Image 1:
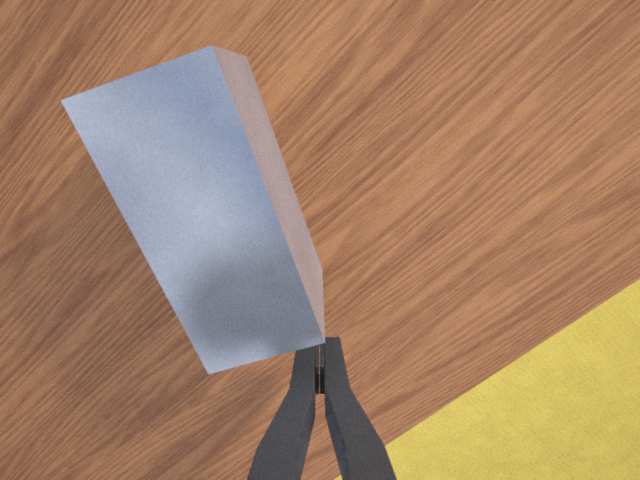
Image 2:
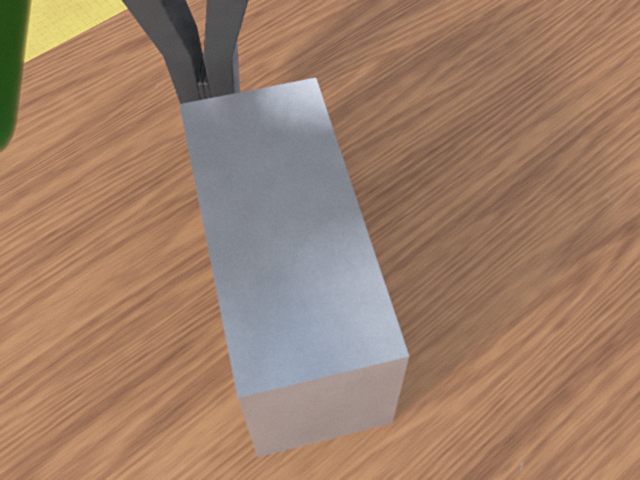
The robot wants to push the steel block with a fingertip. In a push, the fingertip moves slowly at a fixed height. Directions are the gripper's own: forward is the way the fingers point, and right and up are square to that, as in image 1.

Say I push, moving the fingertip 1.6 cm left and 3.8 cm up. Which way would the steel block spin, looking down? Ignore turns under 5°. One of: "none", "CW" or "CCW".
none
